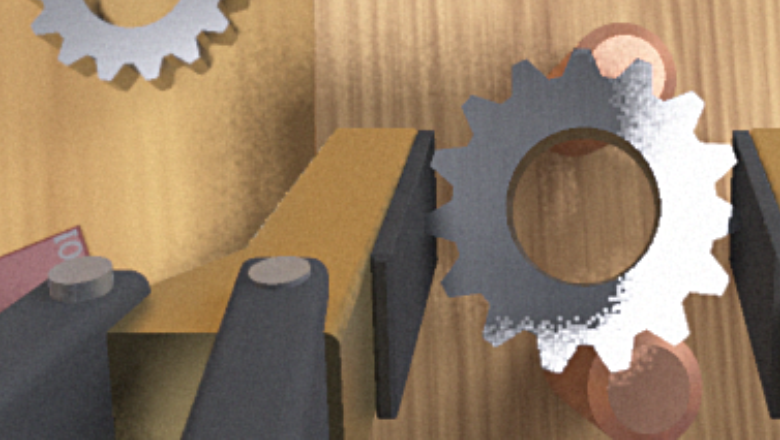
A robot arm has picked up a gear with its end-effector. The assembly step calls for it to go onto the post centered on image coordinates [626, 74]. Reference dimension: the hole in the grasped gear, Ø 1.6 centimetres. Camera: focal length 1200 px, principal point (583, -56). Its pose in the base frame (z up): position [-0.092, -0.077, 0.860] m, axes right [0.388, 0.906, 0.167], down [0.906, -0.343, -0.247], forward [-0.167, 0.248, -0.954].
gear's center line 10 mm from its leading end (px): (583, 206)
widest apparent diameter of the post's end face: 80 px
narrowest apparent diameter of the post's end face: 77 px
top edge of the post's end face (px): (625, 35)
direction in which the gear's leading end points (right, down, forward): [0.00, 0.25, 0.97]
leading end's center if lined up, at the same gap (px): (641, 63)
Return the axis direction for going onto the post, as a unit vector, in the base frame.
[0.00, 0.00, -1.00]
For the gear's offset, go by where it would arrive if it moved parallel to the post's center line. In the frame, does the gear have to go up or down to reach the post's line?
It has to go up in the frame.
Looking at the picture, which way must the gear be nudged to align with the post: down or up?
Up
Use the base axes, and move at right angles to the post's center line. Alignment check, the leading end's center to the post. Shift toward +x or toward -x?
-x
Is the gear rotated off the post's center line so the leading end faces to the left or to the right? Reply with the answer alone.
right
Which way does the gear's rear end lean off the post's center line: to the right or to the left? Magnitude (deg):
9.6° left
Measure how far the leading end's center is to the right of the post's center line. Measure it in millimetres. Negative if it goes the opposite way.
-6.9
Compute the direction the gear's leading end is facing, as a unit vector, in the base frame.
[0.06, 0.15, -0.99]
